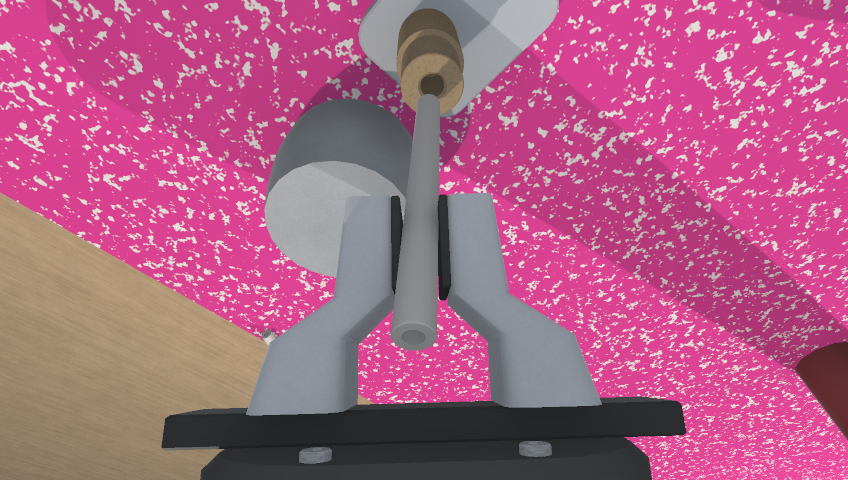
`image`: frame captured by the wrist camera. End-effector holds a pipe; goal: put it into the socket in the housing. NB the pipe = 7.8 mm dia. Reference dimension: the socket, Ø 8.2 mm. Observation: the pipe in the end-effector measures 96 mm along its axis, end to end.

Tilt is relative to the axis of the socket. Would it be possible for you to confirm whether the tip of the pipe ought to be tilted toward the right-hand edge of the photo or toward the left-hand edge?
It ought to be tilted toward the left-hand edge.

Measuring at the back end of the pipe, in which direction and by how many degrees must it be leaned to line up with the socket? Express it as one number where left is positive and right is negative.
-3°

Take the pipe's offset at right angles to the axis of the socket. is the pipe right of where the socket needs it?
no

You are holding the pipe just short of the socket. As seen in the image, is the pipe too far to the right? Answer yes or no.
No

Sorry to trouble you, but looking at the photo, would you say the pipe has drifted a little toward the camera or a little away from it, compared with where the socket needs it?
away

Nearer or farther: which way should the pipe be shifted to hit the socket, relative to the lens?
Nearer
